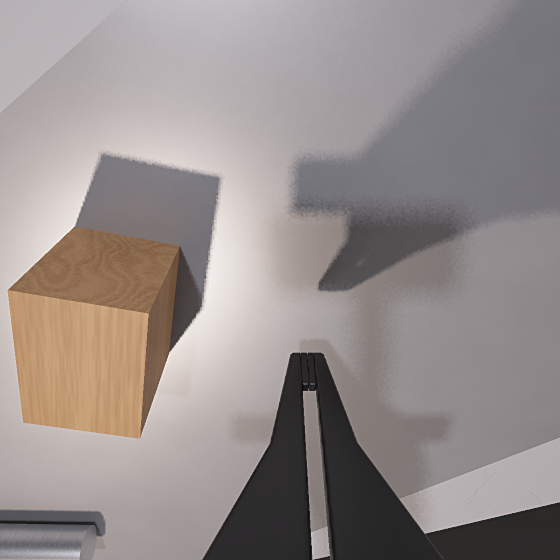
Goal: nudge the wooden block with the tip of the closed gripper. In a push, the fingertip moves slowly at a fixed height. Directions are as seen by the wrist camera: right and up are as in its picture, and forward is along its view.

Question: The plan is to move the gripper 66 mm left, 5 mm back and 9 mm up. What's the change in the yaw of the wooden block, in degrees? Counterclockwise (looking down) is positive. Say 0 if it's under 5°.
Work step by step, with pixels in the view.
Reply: The push goes from [306, 355] to [130, 334].
In the view, it goes mostly left.
The center of mass is at [106, 329]. Projected to the push's height, it's at [103, 333].
The push's line passes through the center of mass.
Pushing left, through the center of mass, slides it with almost no turn.
Answer: 0
